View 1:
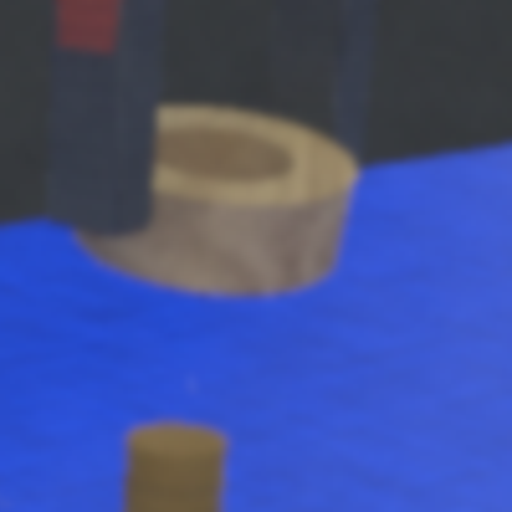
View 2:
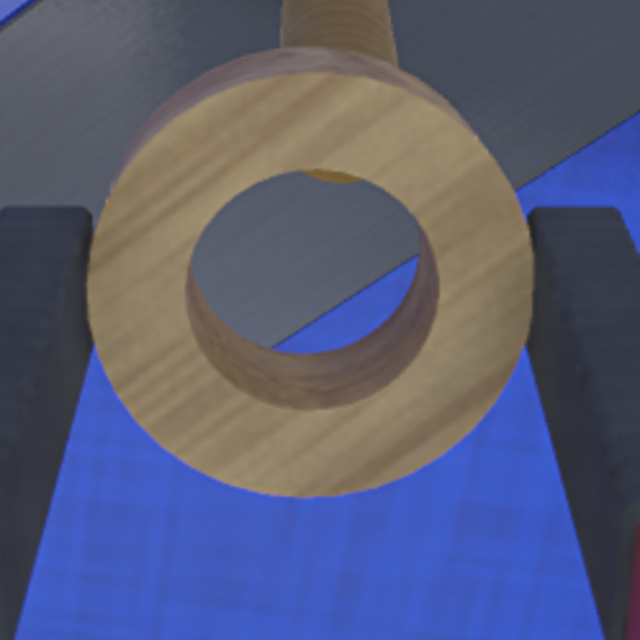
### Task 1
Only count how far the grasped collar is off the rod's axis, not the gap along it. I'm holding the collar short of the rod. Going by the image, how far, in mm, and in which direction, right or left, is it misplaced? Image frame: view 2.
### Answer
3.3 mm, left
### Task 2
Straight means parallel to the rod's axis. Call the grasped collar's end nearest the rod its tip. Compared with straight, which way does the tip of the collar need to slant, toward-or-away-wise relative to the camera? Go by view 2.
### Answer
Toward the camera
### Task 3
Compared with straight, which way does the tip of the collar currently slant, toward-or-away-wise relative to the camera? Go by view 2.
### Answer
Away from the camera
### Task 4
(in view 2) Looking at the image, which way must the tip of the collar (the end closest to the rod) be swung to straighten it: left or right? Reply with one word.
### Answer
right
